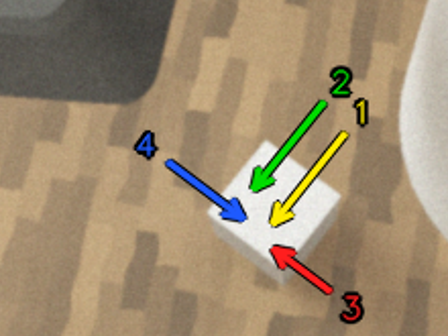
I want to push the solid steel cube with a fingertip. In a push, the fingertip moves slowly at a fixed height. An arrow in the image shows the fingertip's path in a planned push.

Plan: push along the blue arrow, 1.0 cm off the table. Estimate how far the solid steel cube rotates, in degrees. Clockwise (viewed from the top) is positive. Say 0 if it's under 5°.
-27
